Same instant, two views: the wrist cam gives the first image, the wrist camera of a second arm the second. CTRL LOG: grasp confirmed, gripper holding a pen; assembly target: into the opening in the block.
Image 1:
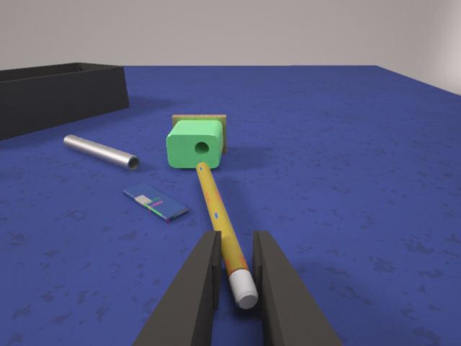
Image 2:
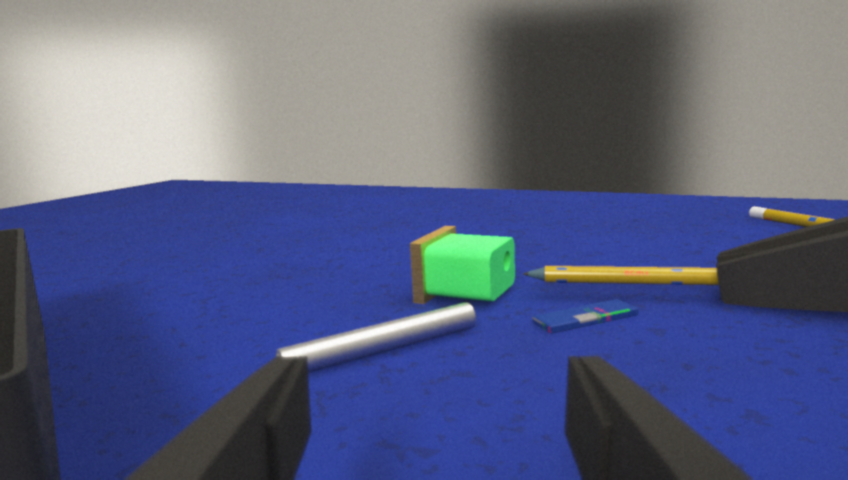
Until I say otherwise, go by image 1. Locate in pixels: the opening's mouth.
x=201, y=148
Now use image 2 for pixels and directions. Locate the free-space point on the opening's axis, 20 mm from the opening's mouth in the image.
x=545, y=263
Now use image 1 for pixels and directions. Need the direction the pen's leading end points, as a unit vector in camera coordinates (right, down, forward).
[-0.22, -0.42, 0.88]
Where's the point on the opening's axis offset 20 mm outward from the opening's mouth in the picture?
x=197, y=159
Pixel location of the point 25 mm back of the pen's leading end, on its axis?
x=205, y=177
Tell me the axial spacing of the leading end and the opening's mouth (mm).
8.5
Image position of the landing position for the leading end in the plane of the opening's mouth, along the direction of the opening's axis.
x=202, y=156
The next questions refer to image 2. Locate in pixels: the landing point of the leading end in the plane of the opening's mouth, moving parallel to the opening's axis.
x=507, y=272
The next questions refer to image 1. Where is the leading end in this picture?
x=200, y=161
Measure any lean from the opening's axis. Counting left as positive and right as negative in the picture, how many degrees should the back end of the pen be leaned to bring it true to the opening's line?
14.4°
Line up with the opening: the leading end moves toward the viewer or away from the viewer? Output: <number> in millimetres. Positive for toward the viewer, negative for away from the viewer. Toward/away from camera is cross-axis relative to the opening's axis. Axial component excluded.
5.9
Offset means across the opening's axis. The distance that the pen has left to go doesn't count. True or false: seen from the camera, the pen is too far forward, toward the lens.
False
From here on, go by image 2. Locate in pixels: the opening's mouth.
x=507, y=260
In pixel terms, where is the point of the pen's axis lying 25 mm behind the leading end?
x=573, y=274
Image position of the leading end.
x=523, y=273
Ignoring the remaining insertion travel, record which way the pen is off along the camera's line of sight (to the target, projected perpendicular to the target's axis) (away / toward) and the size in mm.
Away, 1.6 mm
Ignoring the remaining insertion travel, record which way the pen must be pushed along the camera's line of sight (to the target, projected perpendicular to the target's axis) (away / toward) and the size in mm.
Toward, 1.6 mm
